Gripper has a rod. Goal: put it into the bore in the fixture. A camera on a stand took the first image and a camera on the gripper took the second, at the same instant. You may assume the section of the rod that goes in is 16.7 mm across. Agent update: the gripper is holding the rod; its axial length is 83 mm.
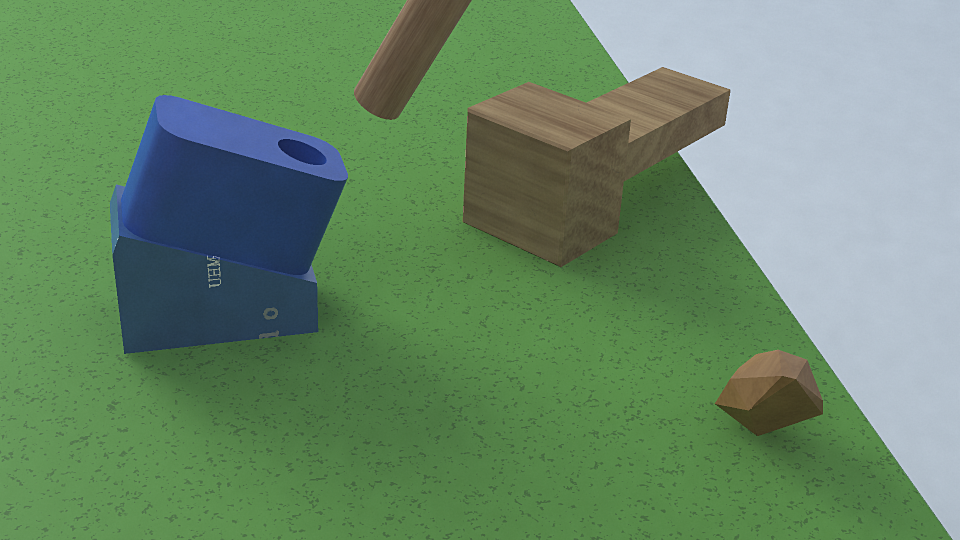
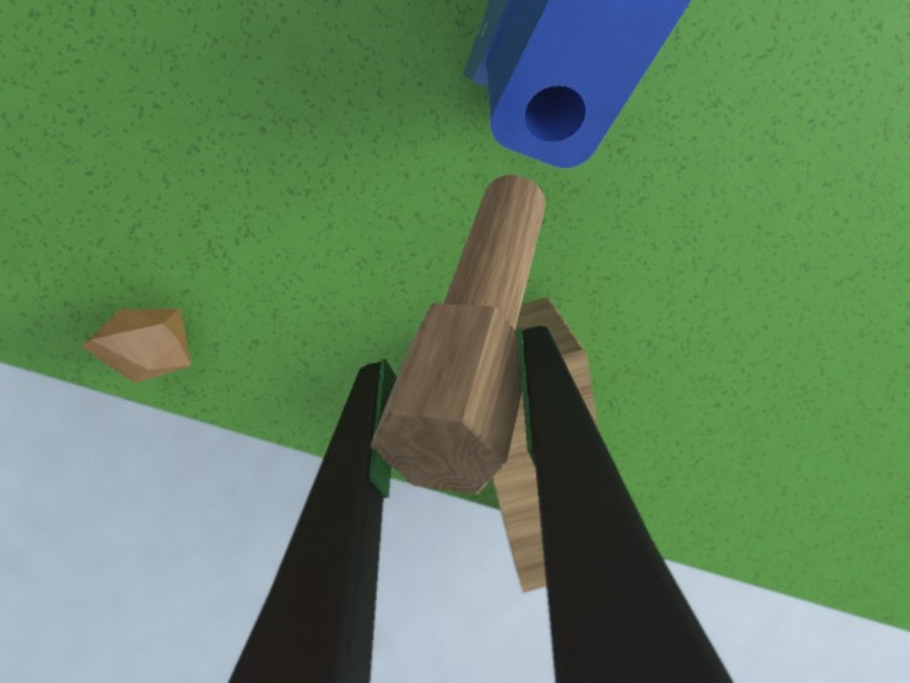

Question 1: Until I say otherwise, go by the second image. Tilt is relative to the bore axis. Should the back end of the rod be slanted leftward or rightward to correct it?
It should be slanted rightward.
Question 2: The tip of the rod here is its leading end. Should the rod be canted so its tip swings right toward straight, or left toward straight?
Left
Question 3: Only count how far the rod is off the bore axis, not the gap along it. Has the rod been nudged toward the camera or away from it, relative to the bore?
Away from it
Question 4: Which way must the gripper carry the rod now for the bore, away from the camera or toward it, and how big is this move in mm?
Toward the camera, 7.7 mm.
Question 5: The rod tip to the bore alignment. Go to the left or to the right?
Right
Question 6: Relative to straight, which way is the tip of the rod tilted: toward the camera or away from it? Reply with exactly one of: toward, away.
away
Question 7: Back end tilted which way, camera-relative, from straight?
Toward the camera.
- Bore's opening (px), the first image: (302, 151)
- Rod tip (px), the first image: (377, 102)
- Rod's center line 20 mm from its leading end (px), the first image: (406, 54)
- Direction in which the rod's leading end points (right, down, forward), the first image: [-0.50, 0.68, 0.53]
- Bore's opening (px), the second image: (555, 114)
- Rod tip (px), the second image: (514, 202)
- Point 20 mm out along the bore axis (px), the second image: (563, 153)
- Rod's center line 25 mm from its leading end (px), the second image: (496, 260)
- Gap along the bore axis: 26.6 mm
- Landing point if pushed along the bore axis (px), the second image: (508, 148)
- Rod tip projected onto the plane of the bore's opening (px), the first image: (347, 173)
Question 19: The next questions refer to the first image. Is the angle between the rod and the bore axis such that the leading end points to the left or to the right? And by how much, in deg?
7 degrees left
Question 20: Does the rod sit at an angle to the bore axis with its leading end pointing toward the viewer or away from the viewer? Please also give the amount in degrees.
12 degrees away
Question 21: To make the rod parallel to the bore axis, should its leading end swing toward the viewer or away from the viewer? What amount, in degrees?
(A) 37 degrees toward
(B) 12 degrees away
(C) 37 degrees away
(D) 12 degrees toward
D
